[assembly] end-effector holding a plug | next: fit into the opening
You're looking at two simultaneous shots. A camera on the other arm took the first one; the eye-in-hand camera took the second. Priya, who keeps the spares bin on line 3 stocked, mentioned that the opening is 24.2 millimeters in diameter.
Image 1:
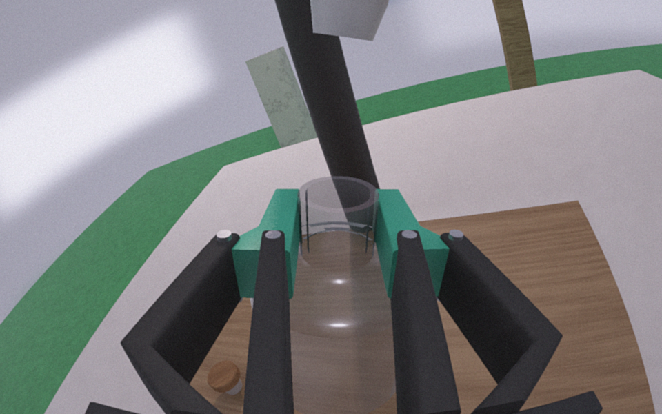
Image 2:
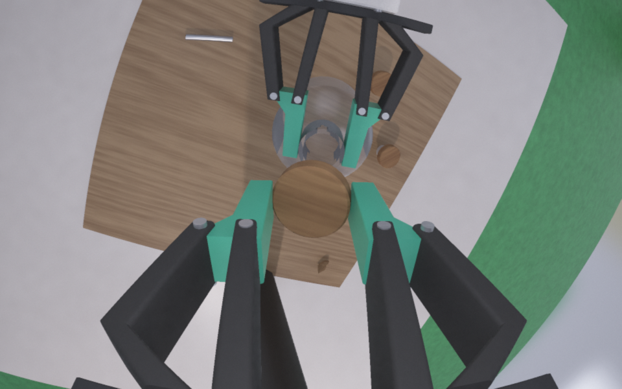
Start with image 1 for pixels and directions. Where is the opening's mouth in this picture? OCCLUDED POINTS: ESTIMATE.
(338, 192)
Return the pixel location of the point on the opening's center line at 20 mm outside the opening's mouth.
(339, 140)
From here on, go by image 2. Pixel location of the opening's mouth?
(321, 151)
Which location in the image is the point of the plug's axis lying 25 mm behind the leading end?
(309, 204)
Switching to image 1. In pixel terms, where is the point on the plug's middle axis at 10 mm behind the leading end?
(347, 5)
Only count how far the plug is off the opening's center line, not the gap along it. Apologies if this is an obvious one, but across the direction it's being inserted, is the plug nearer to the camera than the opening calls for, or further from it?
nearer
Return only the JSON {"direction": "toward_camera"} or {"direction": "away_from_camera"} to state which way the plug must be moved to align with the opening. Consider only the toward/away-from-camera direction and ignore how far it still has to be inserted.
{"direction": "away_from_camera"}
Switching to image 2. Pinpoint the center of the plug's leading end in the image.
(319, 181)
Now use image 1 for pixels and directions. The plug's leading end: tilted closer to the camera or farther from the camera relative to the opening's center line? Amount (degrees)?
0 deg
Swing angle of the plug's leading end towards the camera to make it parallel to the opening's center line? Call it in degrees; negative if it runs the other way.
0
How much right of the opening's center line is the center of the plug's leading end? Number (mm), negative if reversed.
0.8
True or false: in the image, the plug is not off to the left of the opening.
True
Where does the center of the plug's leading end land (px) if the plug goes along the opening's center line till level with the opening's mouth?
(340, 197)
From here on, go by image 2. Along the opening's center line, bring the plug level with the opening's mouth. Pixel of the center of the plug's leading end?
(321, 145)
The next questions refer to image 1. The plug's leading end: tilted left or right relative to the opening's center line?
left
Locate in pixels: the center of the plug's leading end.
(343, 36)
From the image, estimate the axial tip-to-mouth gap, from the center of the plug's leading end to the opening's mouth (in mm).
55.6 mm
